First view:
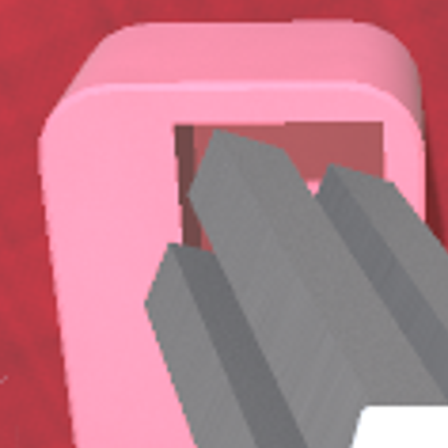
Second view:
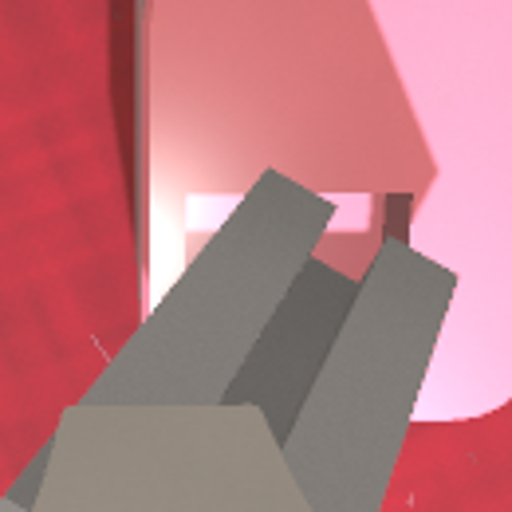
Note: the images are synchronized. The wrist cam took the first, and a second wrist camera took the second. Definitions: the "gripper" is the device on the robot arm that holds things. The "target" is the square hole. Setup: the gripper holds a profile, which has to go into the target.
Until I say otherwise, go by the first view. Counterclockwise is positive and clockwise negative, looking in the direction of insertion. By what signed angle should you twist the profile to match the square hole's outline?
+25°
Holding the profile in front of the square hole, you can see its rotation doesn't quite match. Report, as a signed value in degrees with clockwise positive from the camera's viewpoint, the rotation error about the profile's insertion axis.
+25 degrees
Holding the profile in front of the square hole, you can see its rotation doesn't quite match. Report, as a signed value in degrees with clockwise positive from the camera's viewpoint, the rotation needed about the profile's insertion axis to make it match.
-25 degrees
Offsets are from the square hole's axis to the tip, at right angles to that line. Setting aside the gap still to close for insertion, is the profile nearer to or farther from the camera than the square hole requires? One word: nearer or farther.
farther
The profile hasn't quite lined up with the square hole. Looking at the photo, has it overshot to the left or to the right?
It has overshot to the left.
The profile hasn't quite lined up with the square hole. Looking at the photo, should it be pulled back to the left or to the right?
It should be pulled back to the right.
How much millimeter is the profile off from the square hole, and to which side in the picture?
1 mm to the left
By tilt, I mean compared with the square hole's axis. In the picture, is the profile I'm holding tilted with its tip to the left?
Yes
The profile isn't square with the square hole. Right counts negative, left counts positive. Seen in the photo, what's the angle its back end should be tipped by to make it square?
19°
